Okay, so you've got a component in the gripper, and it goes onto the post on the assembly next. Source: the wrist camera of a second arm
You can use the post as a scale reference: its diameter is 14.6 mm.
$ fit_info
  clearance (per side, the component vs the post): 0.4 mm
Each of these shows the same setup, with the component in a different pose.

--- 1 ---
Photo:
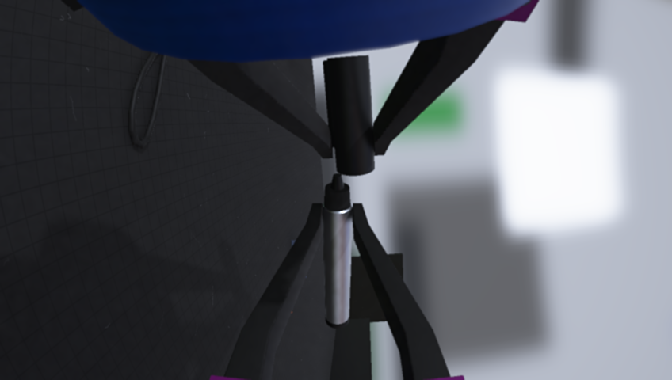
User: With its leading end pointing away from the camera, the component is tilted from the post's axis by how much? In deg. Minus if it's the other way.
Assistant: -3
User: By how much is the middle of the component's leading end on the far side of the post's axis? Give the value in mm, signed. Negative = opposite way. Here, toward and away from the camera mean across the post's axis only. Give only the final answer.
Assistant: -9
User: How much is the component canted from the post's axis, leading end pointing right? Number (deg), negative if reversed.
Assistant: 5
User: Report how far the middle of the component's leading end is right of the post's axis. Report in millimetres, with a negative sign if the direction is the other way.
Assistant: 9
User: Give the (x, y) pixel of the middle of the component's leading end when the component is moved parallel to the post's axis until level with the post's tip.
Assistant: [355, 182]
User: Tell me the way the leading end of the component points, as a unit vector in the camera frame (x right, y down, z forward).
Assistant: [0.08, 0.91, 0.42]
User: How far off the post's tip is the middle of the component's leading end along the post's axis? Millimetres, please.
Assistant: 7 mm

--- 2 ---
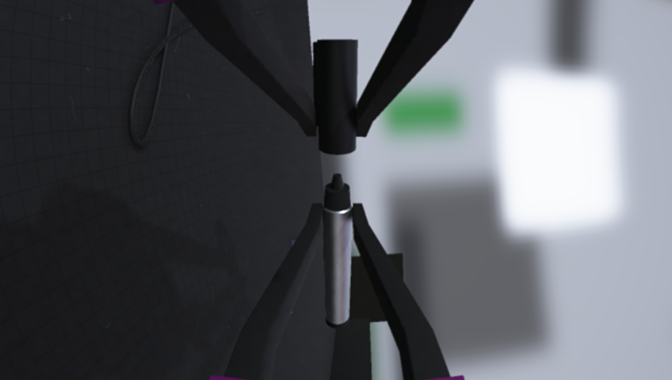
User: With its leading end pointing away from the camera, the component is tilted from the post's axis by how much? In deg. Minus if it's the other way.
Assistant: 0
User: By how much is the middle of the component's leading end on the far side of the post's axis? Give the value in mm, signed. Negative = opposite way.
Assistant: 0
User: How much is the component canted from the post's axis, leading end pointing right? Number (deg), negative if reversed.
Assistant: 0
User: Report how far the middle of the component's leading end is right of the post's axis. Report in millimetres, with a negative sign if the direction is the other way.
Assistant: 0
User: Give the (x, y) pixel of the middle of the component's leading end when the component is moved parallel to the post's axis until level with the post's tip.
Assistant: [337, 175]
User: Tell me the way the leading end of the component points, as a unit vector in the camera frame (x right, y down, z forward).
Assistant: [0.00, 0.88, 0.47]
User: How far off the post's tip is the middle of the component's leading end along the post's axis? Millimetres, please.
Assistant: 15 mm

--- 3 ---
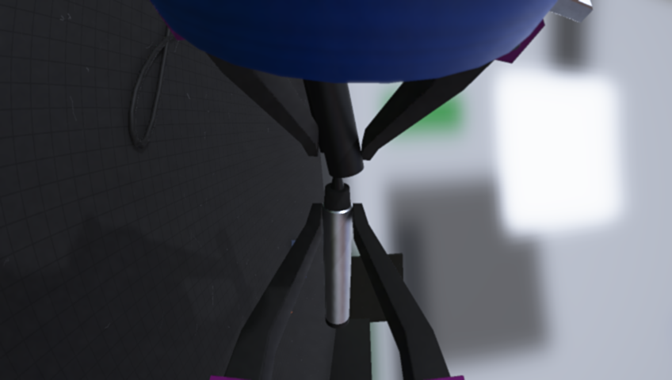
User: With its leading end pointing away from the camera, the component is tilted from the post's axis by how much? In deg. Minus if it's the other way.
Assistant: 0
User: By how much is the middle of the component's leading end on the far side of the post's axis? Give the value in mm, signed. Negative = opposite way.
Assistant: 2
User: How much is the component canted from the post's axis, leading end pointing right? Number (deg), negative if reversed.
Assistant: 12
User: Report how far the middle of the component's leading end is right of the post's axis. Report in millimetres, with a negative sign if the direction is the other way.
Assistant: 5
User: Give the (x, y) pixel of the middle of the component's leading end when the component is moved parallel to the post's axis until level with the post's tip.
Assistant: [346, 173]
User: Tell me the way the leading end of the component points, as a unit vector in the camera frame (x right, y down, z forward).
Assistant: [0.20, 0.86, 0.46]
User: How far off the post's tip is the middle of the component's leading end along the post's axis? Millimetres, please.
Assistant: 2 mm

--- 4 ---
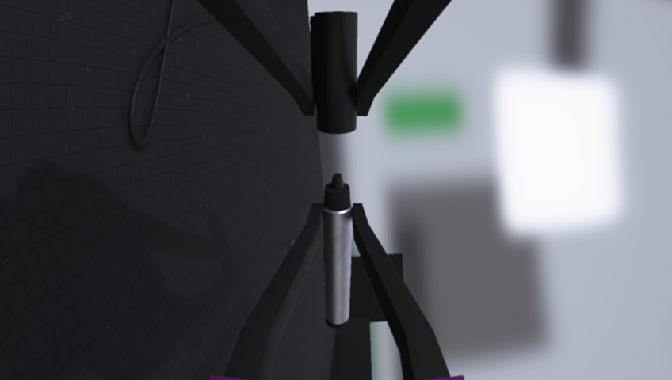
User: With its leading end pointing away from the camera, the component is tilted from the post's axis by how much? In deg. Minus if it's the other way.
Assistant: 0
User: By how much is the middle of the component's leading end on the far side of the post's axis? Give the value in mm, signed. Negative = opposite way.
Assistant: -6
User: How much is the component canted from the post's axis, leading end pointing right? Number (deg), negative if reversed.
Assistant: 0
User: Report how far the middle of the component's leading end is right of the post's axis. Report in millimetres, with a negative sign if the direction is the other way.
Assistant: 0
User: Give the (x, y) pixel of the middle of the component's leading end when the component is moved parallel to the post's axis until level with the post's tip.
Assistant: [336, 179]
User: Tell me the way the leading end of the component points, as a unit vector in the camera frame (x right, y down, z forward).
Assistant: [0.01, 0.88, 0.47]
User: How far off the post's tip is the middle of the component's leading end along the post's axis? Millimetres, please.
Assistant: 27 mm

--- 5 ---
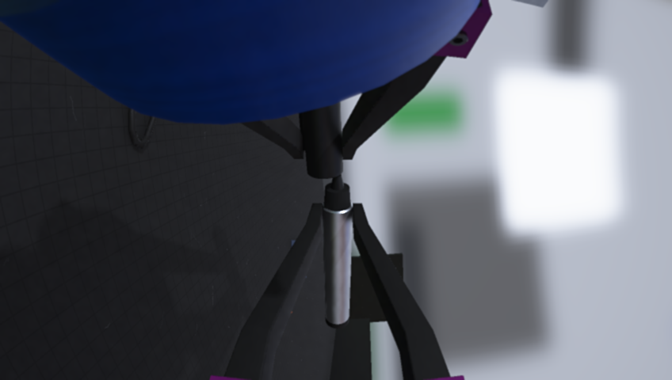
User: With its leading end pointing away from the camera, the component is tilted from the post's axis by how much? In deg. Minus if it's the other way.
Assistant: 1
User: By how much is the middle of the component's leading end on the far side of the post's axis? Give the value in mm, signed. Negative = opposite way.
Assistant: 1
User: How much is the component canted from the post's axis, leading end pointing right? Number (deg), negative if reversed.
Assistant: 2
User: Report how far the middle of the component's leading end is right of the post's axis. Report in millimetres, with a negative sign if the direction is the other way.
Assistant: -6
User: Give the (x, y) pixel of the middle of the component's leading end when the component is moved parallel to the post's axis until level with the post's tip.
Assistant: [325, 174]
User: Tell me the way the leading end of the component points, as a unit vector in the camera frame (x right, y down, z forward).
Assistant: [0.04, 0.88, 0.48]
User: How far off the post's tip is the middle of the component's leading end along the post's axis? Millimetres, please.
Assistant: 2 mm

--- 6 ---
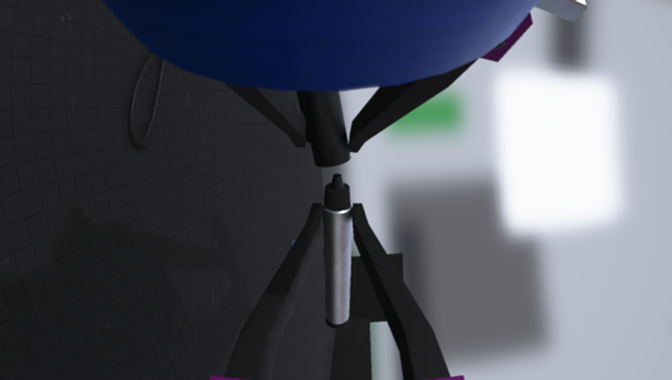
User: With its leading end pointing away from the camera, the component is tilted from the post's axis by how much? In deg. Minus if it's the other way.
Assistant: -5
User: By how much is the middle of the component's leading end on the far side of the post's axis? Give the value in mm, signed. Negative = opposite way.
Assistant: 1
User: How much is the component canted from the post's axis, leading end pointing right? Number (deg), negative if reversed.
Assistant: 10
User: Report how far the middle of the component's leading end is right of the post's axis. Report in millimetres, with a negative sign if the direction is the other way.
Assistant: -2
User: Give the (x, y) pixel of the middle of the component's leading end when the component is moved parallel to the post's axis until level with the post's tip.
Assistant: [332, 174]
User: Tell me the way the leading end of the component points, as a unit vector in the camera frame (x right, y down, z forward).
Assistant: [0.17, 0.91, 0.39]
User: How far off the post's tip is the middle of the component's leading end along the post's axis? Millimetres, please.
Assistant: 8 mm

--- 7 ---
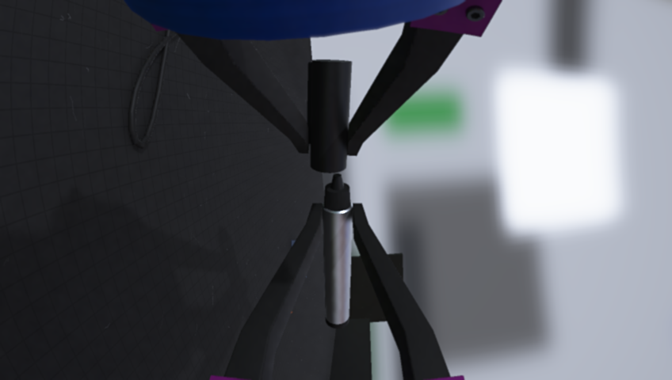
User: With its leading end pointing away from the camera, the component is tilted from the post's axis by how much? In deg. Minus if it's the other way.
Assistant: -1
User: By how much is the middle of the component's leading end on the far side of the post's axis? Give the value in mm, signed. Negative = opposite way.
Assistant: 1
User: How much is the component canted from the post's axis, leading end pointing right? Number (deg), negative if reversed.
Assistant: -2
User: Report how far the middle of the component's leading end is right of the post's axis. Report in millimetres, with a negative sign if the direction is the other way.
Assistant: -5
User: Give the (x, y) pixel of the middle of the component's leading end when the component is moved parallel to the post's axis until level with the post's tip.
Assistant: [328, 174]
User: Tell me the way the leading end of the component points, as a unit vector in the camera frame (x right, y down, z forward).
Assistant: [-0.04, 0.89, 0.44]
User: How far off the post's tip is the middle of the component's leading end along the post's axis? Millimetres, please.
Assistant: 4 mm
